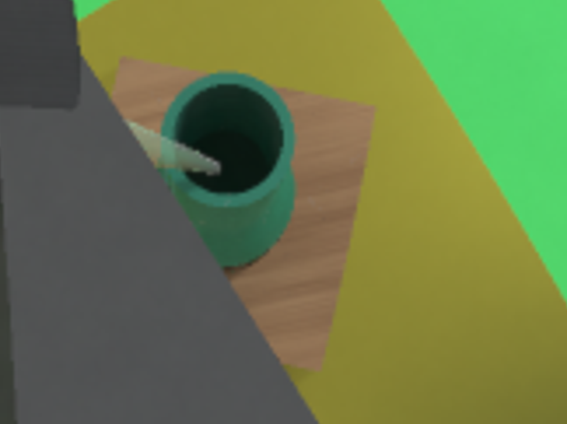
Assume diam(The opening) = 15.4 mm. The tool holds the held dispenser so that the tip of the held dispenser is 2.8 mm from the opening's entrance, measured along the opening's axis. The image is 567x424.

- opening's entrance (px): [227, 139]
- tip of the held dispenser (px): [216, 167]
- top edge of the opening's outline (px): [224, 83]
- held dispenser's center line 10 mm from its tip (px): [178, 157]
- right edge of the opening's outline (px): [283, 135]
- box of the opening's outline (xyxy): [172, 83, 283, 194]
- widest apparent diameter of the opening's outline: 112 px
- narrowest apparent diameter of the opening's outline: 110 px
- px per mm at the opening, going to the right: 7.2
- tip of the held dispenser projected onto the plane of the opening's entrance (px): [216, 170]

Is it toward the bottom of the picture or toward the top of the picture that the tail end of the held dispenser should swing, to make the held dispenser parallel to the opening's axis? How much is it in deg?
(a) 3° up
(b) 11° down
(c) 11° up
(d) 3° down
d

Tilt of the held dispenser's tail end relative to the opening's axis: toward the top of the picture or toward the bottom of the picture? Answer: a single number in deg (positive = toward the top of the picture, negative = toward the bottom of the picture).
3

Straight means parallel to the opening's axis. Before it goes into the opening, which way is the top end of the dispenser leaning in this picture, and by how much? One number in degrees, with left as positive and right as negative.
29°

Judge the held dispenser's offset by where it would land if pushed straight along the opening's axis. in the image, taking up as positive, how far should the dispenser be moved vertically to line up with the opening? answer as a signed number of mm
+4 mm

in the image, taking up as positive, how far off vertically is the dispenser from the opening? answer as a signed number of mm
-4 mm

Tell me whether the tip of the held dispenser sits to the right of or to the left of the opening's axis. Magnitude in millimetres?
2 mm left

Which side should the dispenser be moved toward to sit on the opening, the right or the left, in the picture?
right
